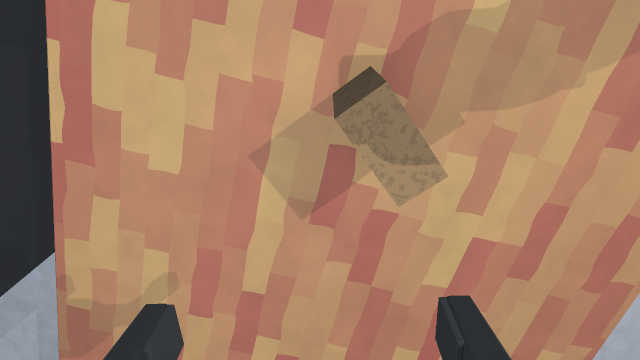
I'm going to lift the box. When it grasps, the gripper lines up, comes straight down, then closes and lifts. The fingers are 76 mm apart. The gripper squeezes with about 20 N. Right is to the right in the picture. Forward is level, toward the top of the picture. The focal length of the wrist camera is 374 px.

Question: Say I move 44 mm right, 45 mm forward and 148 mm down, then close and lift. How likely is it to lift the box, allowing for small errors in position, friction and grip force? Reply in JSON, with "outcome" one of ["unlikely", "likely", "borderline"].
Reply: {"outcome": "unlikely"}

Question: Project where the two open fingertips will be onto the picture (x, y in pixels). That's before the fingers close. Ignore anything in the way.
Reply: (328, 91) and (453, 85)

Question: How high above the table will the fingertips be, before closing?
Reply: 59 mm

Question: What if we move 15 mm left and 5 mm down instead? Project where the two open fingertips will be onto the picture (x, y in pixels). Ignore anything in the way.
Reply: (138, 311) and (382, 304)
